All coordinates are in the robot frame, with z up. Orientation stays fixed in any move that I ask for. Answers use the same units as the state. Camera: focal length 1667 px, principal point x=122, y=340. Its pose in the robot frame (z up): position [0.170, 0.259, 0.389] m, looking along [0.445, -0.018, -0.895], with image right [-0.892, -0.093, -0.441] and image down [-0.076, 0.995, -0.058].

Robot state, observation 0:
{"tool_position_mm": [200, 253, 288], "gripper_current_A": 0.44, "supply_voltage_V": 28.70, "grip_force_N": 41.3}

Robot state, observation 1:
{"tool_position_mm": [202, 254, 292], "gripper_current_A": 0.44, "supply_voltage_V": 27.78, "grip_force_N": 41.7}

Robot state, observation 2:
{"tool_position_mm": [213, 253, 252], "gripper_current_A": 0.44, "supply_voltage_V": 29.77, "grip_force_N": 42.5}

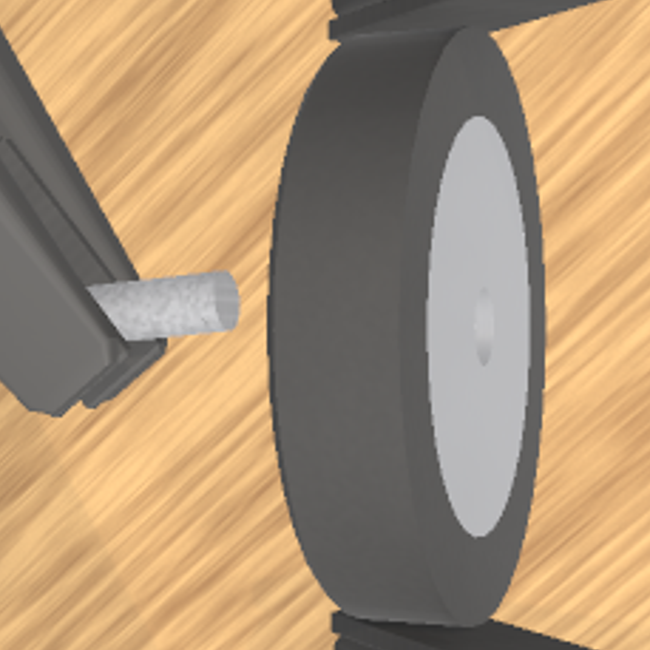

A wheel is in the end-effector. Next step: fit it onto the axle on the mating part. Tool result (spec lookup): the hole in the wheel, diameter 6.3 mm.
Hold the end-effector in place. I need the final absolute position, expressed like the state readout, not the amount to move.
[213, 253, 252]
